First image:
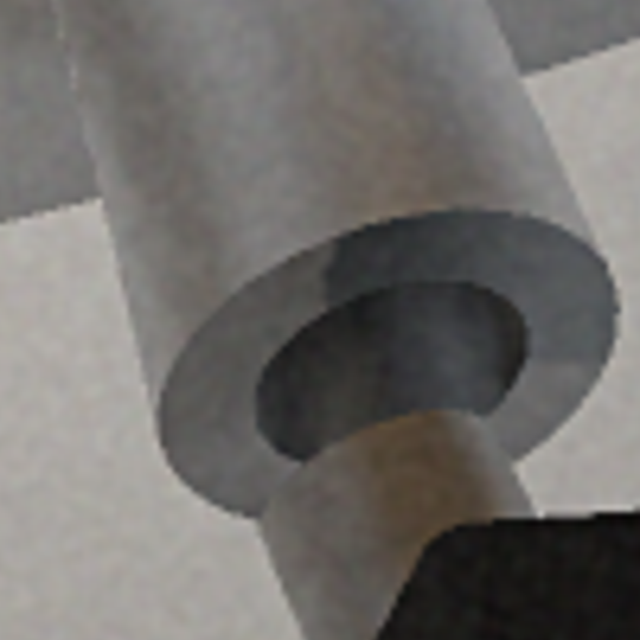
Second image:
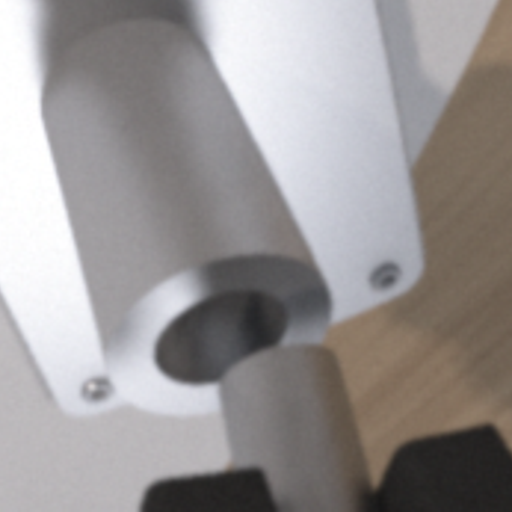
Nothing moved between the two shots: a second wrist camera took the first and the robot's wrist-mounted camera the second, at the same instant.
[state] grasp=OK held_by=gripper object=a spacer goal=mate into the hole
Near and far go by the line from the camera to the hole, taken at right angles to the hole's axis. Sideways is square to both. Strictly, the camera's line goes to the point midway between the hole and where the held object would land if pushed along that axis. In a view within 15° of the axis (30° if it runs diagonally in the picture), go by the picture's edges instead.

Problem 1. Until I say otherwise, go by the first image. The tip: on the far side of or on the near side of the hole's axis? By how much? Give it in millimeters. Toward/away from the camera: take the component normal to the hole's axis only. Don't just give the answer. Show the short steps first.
The first image: tip at (379, 489), hole at (392, 378)
The second image: tip at (278, 378), hole at (221, 339)
Let g be the gap along the axis, d the offset away from the first image's camera, and s the offset to the right in the first image
s ≈ -1.7 mm
In the first image it looks 3.9 mm out along the axis: 0.78 g + 0.63 d + 0.01 s = 3.9
In the second image it looks 3.0 mm across the axis (right is positive): -1.0 d + 0.08 s = 3.0
Solving: g = 7.6 mm, d = -3.1 mm
Final answer: near side, 3.1 mm
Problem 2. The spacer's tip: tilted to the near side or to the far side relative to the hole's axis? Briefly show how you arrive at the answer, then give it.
If it were straight, the spacer would be seen about 54° from end-on
It's seen about 60° from end-on
Its back end leans 60 - 54 = 6° to the far side, so its tip points to the near side
Final answer: near side
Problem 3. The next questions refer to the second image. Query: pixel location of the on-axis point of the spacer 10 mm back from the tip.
(305, 490)
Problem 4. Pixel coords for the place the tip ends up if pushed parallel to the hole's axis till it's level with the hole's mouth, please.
(251, 310)
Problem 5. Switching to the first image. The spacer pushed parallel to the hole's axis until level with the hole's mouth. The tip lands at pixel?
(334, 347)
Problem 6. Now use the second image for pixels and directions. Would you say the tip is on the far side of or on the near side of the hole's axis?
near side
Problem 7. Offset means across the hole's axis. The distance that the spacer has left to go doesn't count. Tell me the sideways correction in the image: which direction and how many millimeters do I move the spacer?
Left, 3.0 mm
